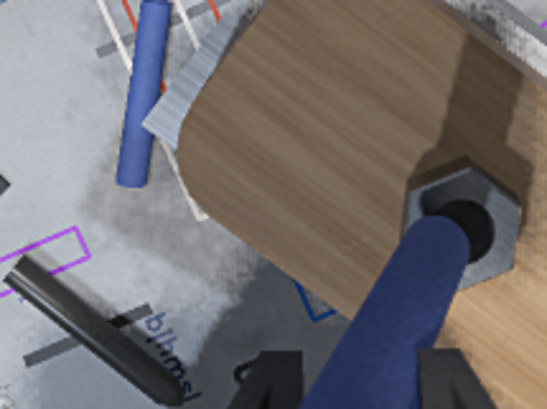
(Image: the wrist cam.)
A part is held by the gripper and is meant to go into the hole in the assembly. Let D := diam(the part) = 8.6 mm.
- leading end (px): (436,248)
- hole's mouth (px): (461,232)
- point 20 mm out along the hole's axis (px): (480,294)
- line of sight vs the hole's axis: 21°
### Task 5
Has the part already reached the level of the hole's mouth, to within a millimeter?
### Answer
no
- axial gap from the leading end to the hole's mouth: 6 mm
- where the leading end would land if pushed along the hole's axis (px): (432,231)
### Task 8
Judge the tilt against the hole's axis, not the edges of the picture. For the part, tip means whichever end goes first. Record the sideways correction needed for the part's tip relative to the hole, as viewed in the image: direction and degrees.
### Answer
Left, 14°
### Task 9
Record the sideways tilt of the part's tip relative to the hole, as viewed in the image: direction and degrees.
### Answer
Right, 14°
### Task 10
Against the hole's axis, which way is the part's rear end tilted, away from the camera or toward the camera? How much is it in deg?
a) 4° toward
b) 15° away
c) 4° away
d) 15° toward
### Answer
a
